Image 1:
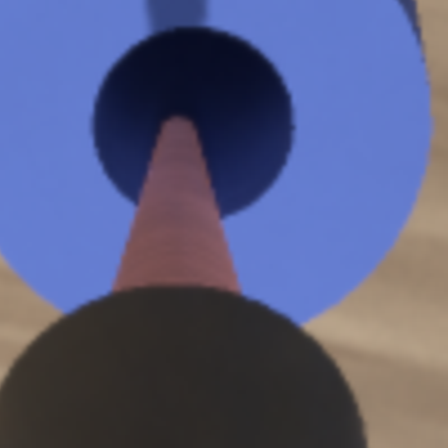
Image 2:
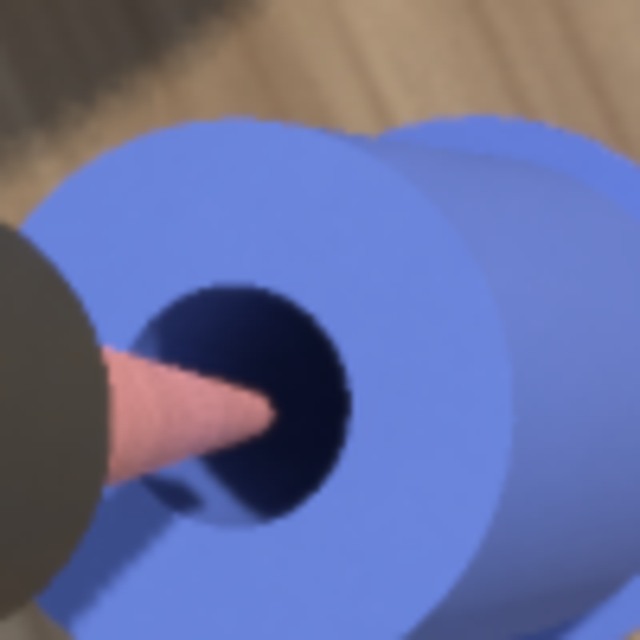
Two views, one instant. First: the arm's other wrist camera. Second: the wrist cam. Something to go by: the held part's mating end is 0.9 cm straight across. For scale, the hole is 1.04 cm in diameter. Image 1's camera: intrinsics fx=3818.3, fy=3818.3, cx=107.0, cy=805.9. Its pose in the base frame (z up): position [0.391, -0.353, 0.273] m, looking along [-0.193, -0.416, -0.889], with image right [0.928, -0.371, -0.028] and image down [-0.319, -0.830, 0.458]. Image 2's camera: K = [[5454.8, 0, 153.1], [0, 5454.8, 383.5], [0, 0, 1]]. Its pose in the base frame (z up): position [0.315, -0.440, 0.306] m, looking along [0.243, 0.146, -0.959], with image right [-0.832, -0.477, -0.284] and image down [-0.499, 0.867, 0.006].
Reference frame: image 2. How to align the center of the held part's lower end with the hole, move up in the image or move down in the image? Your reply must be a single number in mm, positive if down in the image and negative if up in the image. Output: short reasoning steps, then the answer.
Leading end at (250, 414), hole at (232, 406)
Gap along the axis ≈ 0.2 mm
Pushed straight in, it lands at (251, 414)
Its miss has a component of 8.7 px down in the image
Scale that way ≈ 23.64 px/mm
Offset = 8.7 / 23.64 = 0.4 mm
Answer: -0.4
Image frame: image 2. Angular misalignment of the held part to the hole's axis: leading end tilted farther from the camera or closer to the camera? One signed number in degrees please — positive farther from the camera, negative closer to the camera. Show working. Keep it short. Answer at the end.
If it were straight, the held part would be seen about 15° from end-on
It's seen about 16° from end-on
Its rear end leans 16 - 15 = 1° farther from the camera, so its leading end points closer to the camera
Answer: -1
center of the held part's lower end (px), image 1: (178, 134)
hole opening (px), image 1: (193, 125)
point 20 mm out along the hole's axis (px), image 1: (189, 254)
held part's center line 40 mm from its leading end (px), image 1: (174, 422)
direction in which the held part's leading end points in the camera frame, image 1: [0.02, -0.46, 0.89]
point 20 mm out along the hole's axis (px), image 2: (93, 411)
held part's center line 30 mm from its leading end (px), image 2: (29, 418)
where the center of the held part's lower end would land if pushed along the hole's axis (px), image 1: (178, 133)
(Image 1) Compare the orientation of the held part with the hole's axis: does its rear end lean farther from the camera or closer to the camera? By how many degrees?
0°
